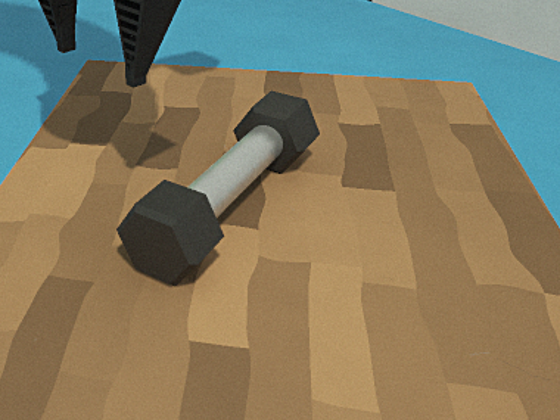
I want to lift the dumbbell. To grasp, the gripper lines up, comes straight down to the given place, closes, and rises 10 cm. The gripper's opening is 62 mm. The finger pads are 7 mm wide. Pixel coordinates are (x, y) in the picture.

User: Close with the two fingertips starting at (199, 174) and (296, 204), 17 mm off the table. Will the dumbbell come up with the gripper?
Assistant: Yes
